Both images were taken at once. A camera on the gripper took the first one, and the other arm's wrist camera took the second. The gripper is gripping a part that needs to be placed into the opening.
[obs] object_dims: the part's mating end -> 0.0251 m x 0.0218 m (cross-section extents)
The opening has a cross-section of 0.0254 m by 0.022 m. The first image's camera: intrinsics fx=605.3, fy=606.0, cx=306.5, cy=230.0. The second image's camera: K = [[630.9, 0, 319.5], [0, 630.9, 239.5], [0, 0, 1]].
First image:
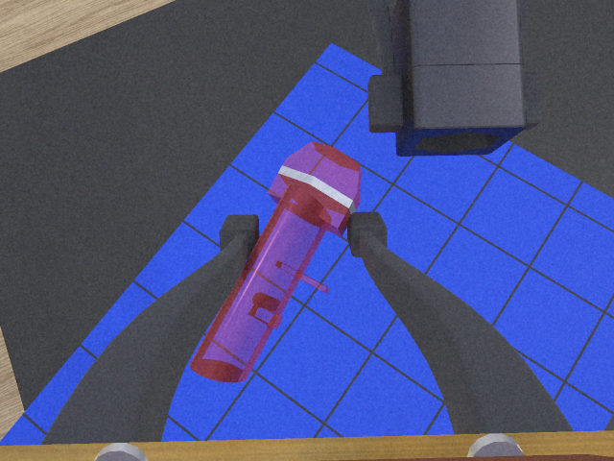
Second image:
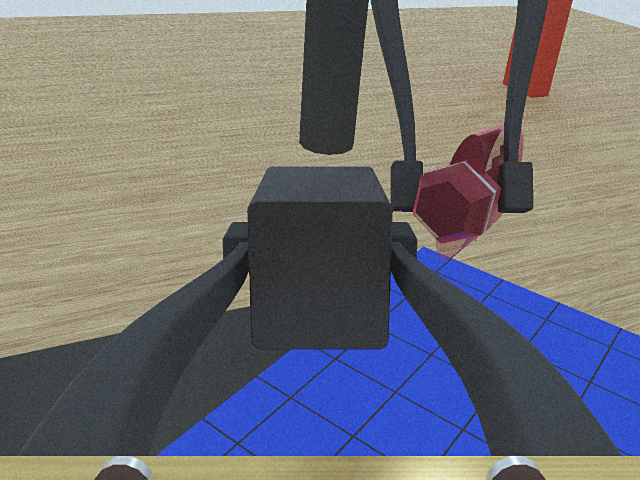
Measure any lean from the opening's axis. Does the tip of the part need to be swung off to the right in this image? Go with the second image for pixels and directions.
Yes.

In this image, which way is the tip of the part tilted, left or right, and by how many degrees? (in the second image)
Left, 30 degrees

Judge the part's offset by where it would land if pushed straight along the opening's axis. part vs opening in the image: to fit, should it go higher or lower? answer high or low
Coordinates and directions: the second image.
low

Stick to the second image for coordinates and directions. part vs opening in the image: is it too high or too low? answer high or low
high

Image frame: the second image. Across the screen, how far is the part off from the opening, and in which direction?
34.7 mm to the right

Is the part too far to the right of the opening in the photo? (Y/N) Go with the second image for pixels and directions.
Y
